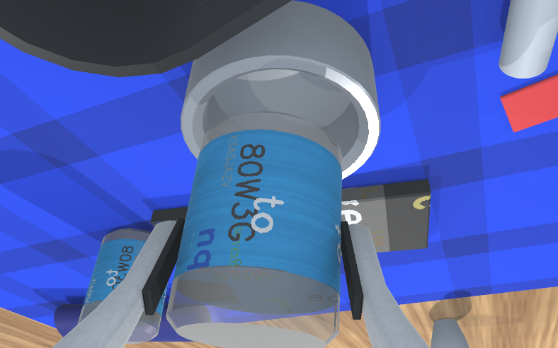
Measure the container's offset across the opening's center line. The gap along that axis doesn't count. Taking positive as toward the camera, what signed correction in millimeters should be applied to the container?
-5.3 mm
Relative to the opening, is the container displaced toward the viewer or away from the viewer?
Toward the viewer
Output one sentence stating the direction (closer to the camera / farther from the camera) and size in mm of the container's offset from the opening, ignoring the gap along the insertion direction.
The container is 5.3 mm closer to the camera.
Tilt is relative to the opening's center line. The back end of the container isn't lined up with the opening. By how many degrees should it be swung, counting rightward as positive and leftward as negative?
+3°
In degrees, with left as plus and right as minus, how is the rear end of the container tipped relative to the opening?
+3°
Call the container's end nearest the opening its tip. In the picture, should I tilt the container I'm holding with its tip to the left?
Yes
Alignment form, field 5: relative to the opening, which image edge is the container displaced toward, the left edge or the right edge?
Left edge
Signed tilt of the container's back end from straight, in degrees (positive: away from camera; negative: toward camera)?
+6°
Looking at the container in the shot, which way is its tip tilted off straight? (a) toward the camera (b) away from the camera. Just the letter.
a
